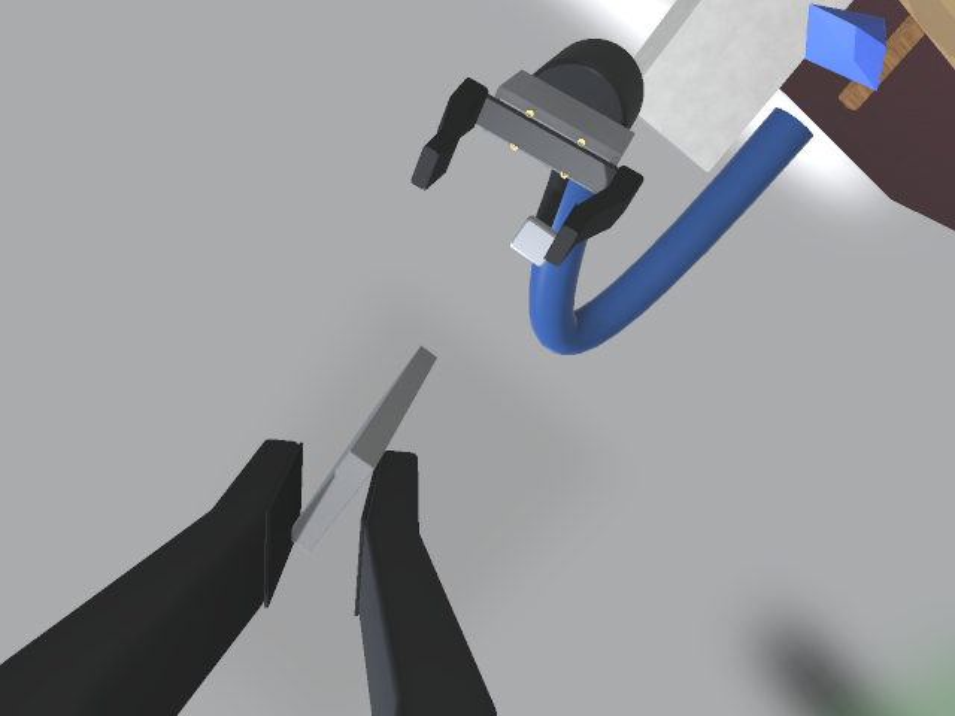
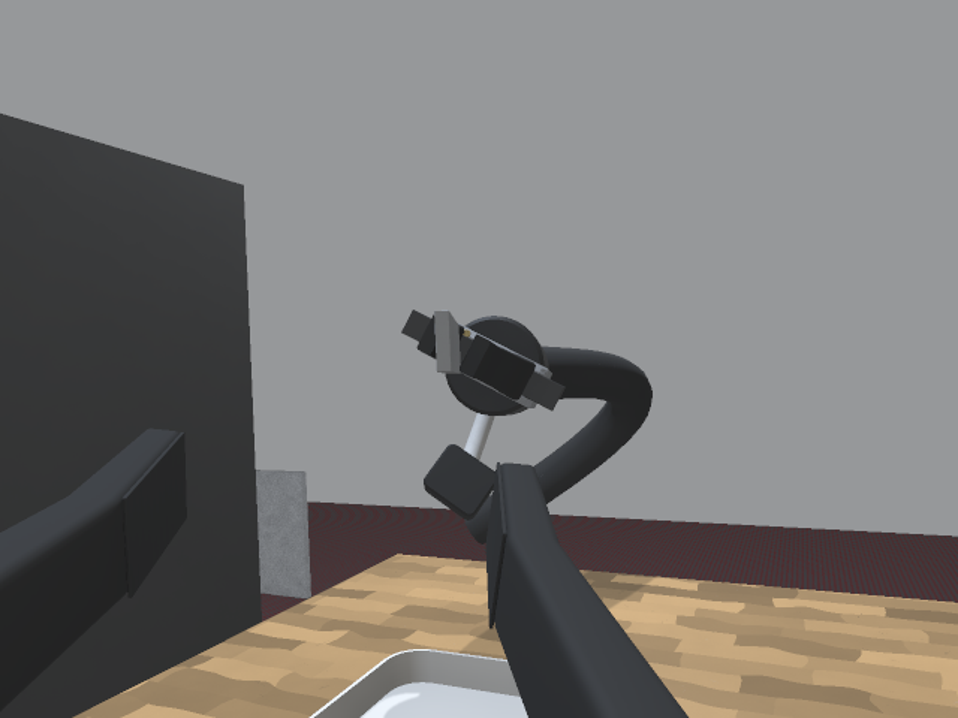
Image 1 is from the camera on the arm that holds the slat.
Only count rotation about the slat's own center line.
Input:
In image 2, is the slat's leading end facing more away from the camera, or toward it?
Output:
Toward

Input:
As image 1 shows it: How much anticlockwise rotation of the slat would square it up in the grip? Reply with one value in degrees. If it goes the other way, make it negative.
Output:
30

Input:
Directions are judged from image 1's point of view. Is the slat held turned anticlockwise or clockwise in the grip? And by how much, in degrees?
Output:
30° clockwise

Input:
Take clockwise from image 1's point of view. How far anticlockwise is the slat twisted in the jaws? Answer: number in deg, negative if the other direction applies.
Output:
-30
